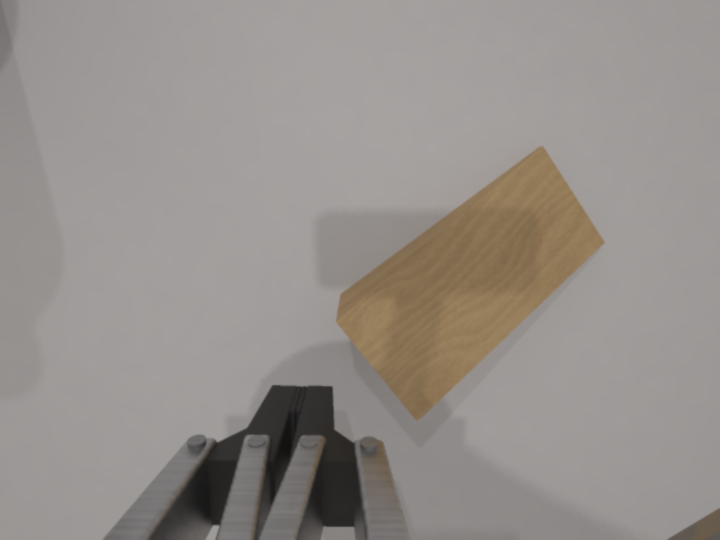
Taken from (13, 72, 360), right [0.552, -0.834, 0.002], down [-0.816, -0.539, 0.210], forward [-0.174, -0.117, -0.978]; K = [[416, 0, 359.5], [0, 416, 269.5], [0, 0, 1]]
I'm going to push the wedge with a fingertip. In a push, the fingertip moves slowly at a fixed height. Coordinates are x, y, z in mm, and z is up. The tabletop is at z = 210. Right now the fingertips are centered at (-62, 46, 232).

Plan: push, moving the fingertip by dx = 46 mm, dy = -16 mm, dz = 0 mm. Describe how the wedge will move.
It slides along with almost no turn.
